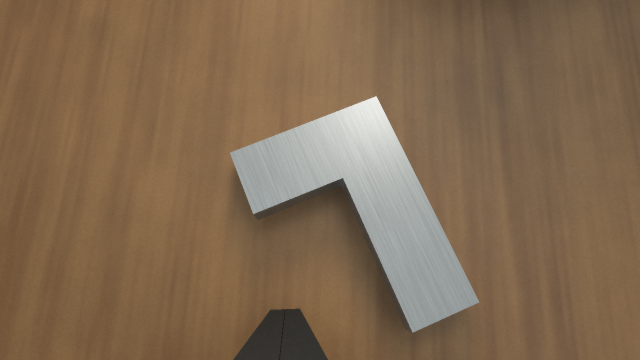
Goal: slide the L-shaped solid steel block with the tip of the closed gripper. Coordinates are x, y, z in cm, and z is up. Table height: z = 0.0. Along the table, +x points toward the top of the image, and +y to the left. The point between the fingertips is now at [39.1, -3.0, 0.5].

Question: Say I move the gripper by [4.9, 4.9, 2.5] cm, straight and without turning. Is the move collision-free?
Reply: Yes.

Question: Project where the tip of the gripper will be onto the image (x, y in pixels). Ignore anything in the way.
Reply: [108, 139]

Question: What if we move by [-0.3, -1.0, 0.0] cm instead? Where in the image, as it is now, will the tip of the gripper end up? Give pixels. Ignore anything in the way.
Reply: [319, 328]

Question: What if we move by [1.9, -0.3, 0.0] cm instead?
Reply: [296, 258]

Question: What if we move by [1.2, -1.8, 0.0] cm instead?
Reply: [343, 278]
